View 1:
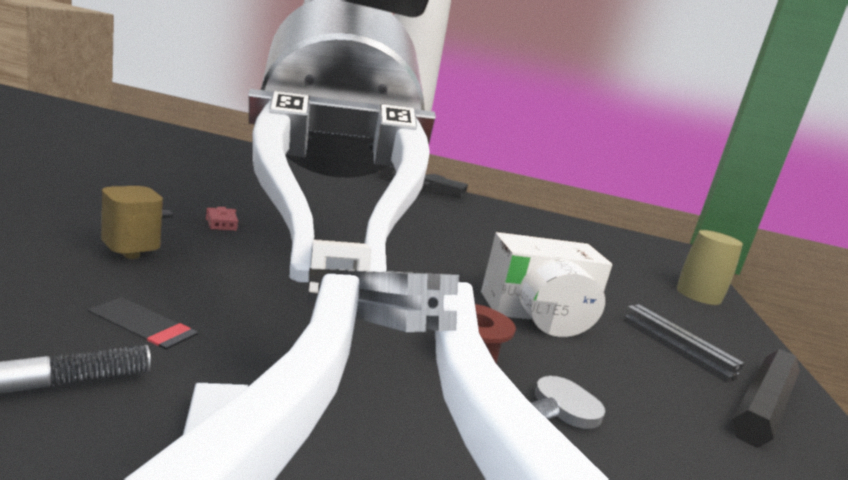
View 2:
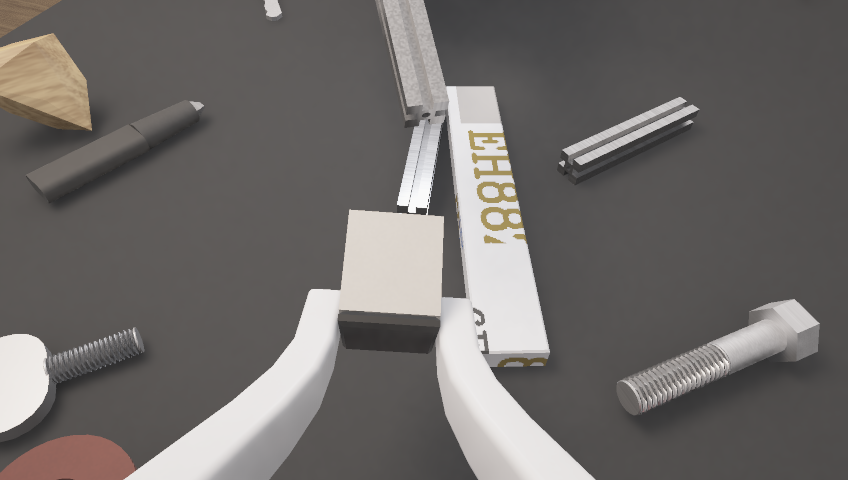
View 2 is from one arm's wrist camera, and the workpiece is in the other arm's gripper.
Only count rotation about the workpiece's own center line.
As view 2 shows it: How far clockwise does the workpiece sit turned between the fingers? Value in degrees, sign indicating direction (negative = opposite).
1.9
